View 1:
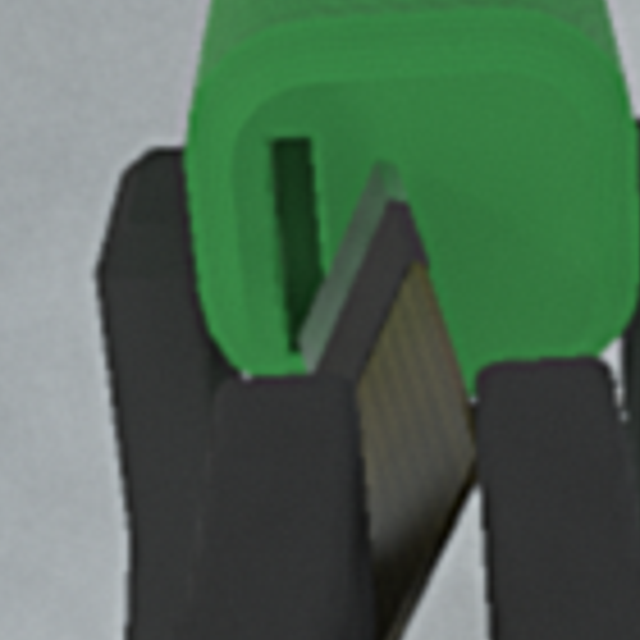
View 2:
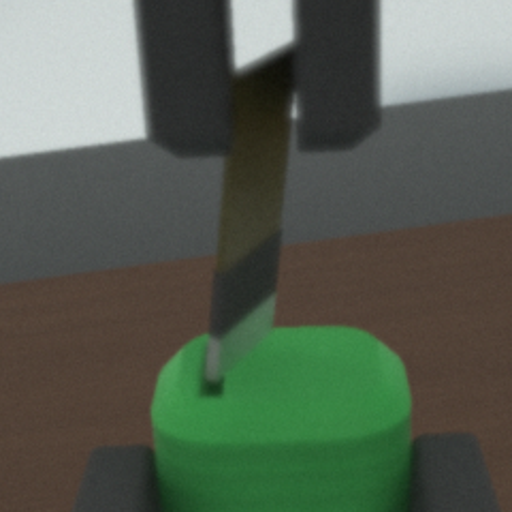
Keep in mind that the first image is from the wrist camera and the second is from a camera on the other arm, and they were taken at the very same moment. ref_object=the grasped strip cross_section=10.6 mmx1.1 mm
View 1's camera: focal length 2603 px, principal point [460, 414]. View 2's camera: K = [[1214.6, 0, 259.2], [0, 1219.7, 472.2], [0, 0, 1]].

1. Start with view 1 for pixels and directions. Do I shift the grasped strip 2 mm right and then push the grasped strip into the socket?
Not yet. That move goes the wrong way. Swing the grasped strip's tail end 9 degrees left and 6 degrees towards the camera, pivoting on its tip. Turn it 25 degrees counterclockwise, as seen from its tail end. Move the grasped strip 2 mm left. Then push it straight in.

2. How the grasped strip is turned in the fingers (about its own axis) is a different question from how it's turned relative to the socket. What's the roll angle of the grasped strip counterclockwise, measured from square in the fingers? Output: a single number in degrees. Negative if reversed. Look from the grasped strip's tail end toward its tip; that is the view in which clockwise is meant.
-26
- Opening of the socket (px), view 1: [299, 250]
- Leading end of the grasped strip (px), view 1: [347, 253]
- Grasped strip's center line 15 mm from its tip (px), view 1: [393, 417]
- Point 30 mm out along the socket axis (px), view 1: [277, 552]
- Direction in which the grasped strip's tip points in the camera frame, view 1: [-0.17, -0.54, 0.83]
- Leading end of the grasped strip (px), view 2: [239, 354]
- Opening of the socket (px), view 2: [213, 367]
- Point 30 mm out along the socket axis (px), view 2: [186, 4]
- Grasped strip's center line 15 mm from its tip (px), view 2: [254, 191]
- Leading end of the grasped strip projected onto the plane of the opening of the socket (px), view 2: [240, 366]
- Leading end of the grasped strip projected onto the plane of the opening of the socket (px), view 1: [347, 244]
